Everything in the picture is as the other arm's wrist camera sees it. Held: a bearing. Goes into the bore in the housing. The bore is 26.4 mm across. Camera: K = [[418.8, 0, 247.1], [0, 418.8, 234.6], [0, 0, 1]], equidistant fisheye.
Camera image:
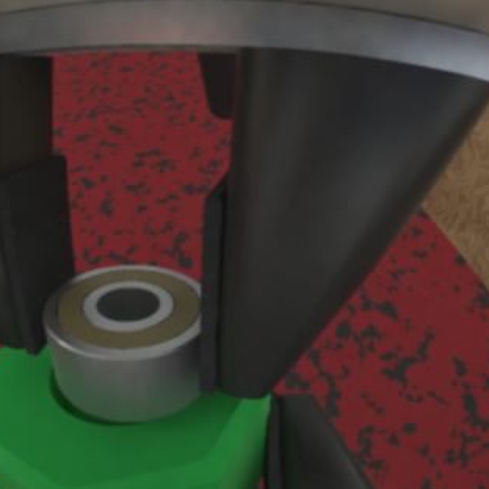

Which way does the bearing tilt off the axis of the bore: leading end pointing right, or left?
Left
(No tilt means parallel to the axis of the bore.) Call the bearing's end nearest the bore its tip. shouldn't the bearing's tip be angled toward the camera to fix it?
yes
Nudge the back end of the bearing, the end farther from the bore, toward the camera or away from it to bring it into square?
Away from it
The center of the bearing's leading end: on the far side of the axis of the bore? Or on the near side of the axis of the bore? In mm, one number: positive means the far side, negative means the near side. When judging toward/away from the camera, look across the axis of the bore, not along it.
-2.6
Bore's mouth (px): [123, 370]
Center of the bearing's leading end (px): [133, 363]
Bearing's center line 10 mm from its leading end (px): [128, 312]
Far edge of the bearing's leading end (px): [125, 320]
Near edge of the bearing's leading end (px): [145, 420]
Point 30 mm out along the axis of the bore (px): [99, 200]
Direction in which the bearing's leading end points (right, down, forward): [-0.08, 0.92, 0.38]
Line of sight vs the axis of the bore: 51°
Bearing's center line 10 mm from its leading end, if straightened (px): [125, 312]
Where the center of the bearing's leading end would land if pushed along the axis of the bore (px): [135, 378]
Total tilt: 3°
